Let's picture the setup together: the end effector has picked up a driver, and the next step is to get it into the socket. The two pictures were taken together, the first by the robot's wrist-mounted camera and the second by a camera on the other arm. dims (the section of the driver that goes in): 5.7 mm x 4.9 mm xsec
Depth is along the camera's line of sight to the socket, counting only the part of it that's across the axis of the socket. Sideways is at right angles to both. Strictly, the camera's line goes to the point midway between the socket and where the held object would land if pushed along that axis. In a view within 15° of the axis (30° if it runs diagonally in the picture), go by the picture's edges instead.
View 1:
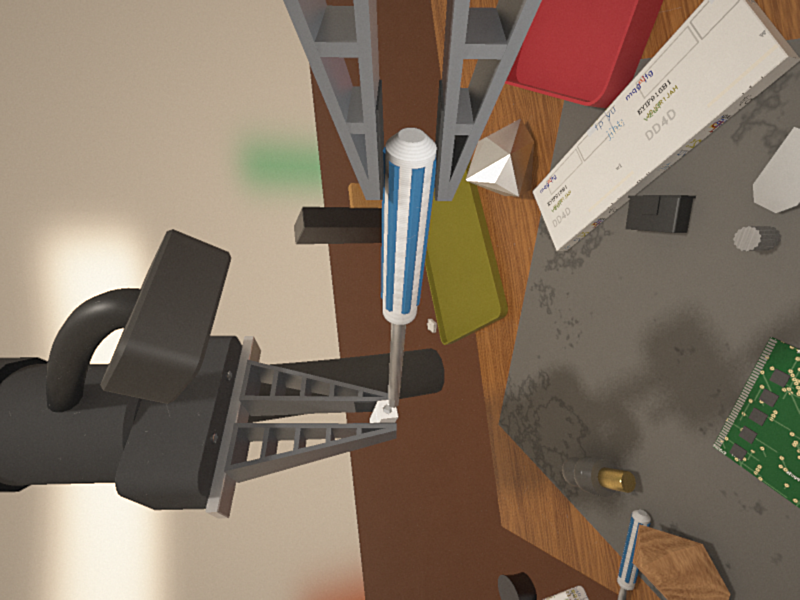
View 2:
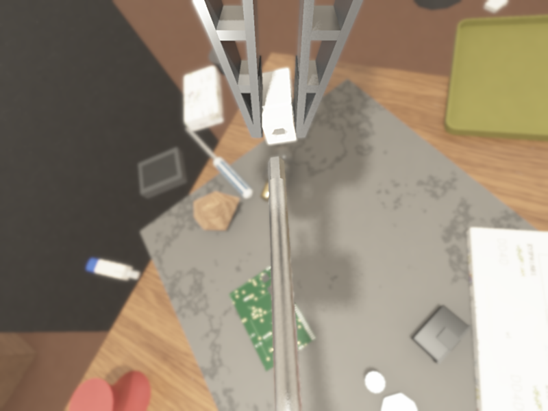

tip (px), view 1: (393,403)
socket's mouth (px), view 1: (387,409)
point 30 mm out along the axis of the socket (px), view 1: (400,384)
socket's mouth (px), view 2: (279,133)
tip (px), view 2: (275,161)
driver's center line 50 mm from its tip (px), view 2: (283,310)
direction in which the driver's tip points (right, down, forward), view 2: [-0.04, -0.81, 0.58]
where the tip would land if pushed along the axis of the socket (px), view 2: (274,134)
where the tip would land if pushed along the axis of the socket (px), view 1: (388,412)
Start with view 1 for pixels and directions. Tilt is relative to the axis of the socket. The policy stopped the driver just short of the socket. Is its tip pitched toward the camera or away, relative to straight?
Its tip is pitched away from the camera.
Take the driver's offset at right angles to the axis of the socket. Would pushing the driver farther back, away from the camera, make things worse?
No
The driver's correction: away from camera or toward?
Away from the camera.
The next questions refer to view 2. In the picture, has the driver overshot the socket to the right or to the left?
It has overshot to the left.
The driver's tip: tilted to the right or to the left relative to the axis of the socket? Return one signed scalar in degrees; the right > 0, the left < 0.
0
